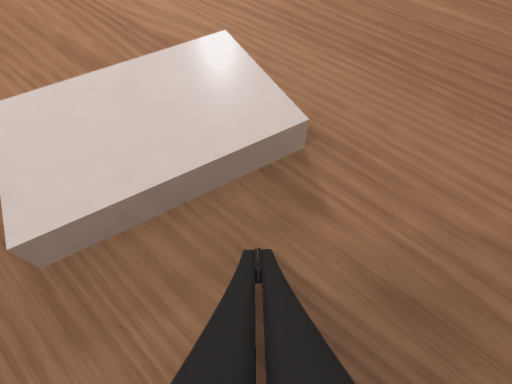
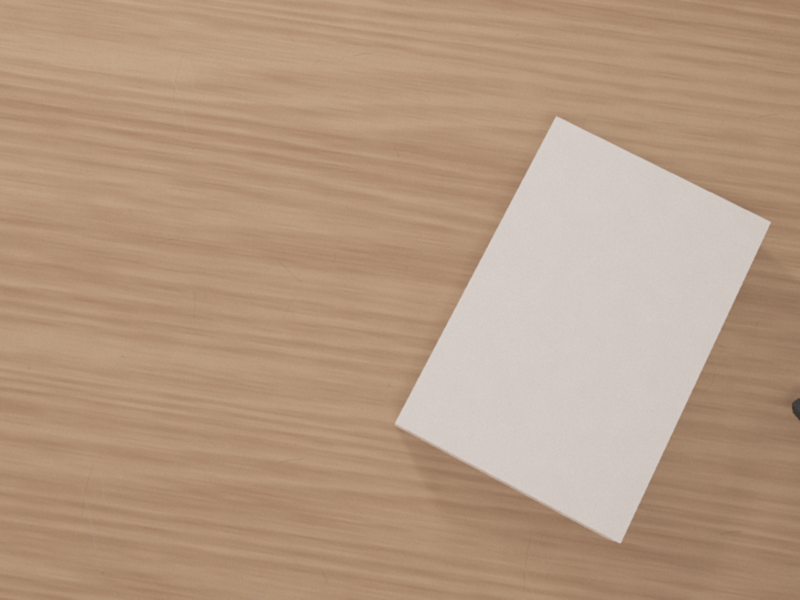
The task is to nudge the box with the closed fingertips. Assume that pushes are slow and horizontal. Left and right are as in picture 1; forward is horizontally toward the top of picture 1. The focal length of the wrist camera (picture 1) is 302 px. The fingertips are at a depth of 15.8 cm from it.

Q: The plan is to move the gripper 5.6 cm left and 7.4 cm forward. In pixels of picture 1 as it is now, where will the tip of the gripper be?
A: (172, 147)

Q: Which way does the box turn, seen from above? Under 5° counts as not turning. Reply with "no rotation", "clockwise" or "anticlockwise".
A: no rotation

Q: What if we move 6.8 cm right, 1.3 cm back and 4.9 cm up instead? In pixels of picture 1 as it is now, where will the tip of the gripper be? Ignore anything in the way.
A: (446, 235)

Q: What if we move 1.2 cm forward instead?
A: (257, 234)

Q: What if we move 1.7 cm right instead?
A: (289, 254)
